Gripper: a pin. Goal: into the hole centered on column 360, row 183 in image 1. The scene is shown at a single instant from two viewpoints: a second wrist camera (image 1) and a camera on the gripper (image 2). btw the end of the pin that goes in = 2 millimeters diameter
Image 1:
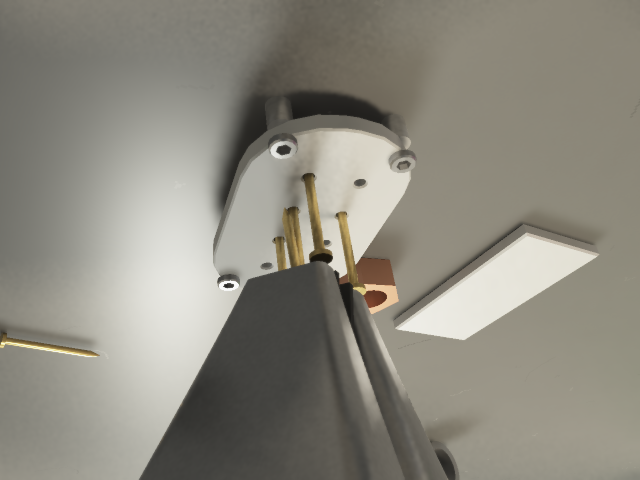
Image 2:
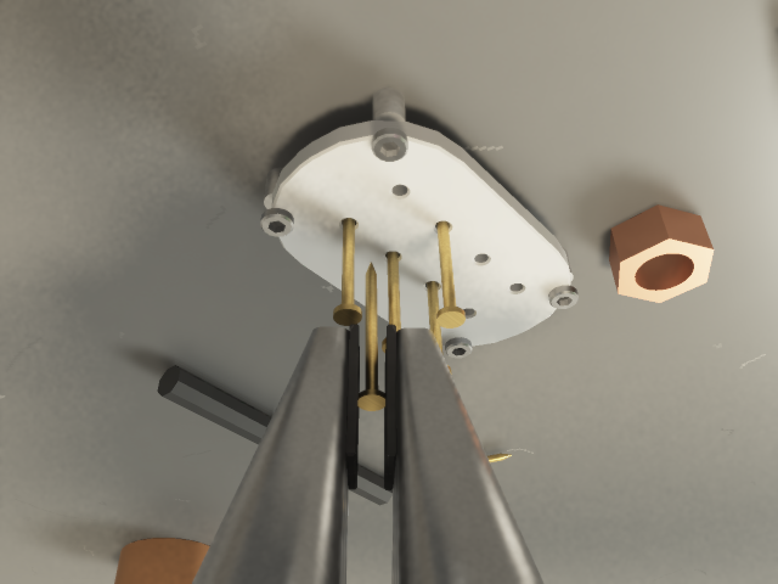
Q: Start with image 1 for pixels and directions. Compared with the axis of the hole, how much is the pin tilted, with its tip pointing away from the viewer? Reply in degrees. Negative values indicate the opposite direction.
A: 2

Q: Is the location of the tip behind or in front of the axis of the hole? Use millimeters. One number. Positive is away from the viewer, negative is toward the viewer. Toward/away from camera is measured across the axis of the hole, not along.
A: 2.0

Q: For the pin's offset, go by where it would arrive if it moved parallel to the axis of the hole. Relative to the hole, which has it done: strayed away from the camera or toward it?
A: away

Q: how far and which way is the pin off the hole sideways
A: 15.9 mm left

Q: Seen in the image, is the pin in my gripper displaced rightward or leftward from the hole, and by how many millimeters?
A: Leftward, 15.9 mm

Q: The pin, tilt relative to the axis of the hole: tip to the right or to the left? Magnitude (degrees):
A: 3° left

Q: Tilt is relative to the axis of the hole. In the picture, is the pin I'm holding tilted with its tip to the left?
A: Yes

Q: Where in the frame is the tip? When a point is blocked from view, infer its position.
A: [284, 207]

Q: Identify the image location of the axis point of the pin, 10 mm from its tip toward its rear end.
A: [292, 247]

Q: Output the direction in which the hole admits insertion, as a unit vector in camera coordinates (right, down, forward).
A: [-0.13, -0.83, 0.55]

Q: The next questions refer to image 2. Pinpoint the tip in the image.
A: [371, 262]

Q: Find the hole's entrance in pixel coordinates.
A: [399, 191]

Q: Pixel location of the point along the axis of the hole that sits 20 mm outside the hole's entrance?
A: [404, 292]

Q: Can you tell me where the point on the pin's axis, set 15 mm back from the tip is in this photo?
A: [371, 331]

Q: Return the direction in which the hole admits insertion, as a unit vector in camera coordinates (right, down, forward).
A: [-0.02, -0.78, 0.62]

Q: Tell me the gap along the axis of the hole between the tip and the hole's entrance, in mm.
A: 1.3

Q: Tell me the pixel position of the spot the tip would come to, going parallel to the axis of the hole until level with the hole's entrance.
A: [371, 256]

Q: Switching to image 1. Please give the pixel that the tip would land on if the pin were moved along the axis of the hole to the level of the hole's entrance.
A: [284, 202]

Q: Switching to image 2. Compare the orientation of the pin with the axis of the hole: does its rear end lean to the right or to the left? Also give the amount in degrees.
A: 0°

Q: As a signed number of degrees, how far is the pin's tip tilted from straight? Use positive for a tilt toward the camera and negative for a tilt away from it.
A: -3°

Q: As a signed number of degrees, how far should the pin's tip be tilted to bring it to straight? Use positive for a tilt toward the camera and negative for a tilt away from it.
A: +3°
